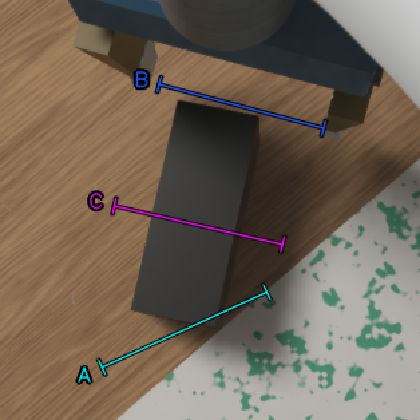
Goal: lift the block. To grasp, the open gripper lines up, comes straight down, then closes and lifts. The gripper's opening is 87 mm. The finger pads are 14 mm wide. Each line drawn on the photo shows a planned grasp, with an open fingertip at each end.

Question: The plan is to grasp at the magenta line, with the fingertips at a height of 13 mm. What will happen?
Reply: It's held firmly, and lifts cleanly.
